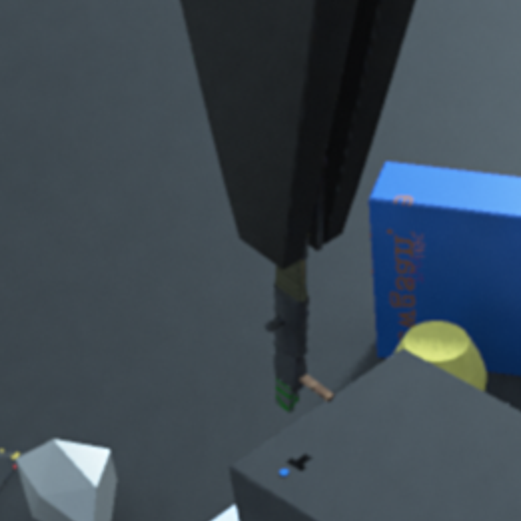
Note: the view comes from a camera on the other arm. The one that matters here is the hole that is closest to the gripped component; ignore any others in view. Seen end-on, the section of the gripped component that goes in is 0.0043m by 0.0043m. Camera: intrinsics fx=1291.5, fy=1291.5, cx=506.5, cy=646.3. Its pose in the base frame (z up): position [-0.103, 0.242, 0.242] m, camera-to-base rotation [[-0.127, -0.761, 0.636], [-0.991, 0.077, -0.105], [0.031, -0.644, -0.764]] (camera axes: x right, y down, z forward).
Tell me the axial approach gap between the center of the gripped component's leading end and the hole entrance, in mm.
16
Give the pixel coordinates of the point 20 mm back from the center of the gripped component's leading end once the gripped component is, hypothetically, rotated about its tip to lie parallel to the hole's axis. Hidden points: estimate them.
(279, 325)
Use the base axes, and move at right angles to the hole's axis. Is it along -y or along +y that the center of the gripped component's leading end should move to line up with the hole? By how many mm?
1 mm -y
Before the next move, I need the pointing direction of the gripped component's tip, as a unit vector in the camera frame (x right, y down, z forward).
[-0.15, 0.55, 0.82]
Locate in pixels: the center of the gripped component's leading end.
(289, 403)
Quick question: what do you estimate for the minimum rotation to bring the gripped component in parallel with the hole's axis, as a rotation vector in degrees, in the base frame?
[-6, 7, 0]
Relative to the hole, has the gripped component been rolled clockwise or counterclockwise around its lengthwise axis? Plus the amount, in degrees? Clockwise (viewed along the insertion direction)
Unclear from this view: probably between 21° clockwise and 16° counterclockwise. A closer look or another angle would help.
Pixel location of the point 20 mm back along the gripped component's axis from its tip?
(290, 333)
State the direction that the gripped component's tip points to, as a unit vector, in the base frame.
[0.13, 0.10, -0.99]
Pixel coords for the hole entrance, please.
(301, 461)
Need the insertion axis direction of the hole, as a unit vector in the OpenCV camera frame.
[-0.03, 0.64, 0.76]
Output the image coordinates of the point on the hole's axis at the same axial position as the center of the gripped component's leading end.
(294, 404)
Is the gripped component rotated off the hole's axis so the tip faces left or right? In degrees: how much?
5° left
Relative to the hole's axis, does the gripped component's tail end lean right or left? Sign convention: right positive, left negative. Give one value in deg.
5
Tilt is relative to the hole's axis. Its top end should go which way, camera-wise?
Away from the camera.
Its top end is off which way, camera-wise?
Toward the camera.
